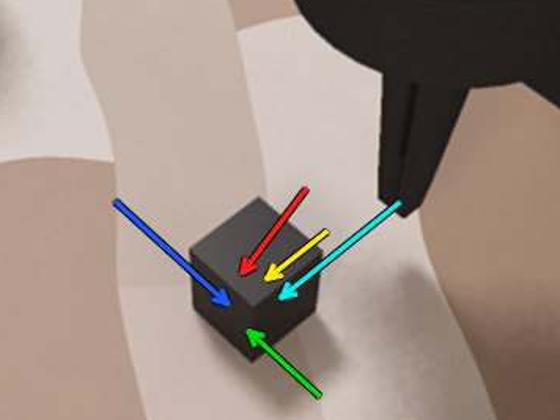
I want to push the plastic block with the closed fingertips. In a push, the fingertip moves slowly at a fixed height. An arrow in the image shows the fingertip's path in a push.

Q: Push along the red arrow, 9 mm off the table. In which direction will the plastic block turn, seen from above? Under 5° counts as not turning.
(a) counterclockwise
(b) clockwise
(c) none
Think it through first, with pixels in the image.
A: The push goes from (305, 189) to (242, 272).
In the image, it goes mostly down.
The center of mass is at (255, 281). Projected to the push's height, it's at (254, 295).
The push's line passes left of the center of mass.
Pushing down, left of the center of mass, turns it counterclockwise.
Answer: a
